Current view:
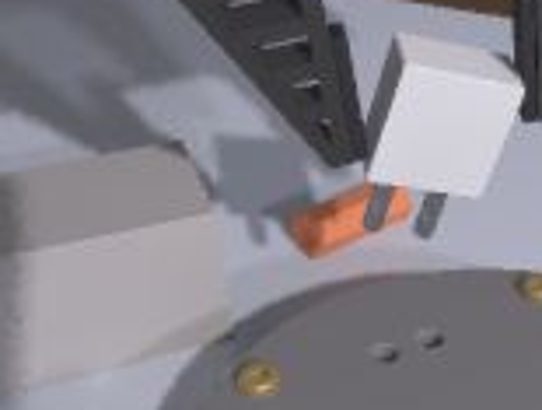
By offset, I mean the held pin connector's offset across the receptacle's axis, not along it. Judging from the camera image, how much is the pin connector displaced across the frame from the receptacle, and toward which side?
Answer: 1 mm toward the left

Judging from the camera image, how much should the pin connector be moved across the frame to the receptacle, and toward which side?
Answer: 1 mm toward the right

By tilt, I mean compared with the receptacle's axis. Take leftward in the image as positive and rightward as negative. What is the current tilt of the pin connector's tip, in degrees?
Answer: 19°

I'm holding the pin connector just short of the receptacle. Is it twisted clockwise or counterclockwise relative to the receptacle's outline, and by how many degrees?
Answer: Clockwise, 16 degrees.

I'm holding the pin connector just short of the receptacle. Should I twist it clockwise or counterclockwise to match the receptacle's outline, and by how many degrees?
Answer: Counterclockwise, 16 degrees.

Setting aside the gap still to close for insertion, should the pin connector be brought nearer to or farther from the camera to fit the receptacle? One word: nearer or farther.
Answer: nearer

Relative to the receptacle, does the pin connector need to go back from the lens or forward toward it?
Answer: Forward toward the lens, 2 mm.

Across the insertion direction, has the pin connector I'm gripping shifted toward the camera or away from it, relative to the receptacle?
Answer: It has shifted away from the camera.

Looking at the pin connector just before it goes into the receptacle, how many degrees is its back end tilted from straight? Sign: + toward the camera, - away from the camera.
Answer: +4°

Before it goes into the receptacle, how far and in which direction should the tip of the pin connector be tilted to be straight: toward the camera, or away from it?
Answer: 4° toward the camera
